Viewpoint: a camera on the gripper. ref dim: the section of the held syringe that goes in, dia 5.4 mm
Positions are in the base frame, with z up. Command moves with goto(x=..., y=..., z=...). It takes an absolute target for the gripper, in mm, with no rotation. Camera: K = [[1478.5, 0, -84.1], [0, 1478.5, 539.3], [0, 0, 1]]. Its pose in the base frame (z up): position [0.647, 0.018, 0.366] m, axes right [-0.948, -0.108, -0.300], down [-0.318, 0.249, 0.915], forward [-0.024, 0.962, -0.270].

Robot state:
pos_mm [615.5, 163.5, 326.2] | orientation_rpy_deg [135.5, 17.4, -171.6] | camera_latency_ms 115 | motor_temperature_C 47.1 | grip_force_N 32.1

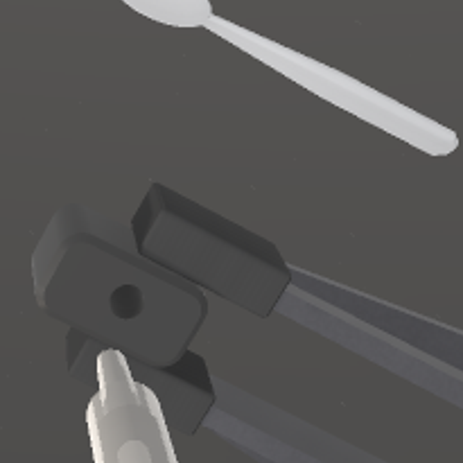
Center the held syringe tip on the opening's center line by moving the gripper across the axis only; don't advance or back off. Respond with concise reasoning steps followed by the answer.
Now at [615.5, 163.5, 326.2]
Move by [-2.7, -2.8, -3.5]
x: 615.5 - 2.7 = 612.8
y: 163.5 - 2.8 = 160.7
z: 326.2 - 3.5 = 322.7
Answer: goto(x=612.8, y=160.7, z=322.7)
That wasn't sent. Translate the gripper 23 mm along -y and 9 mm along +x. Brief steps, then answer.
Now at [615.5, 163.5, 326.2]
Move by [9.0, -23.0, 0.0]
x: 615.5 + 9.0 = 624.5
y: 163.5 - 23.0 = 140.5
z: 326.2 + 0.0 = 326.2
Answer: goto(x=624.5, y=140.5, z=326.2)
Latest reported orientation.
[135.5, 17.4, -171.6]
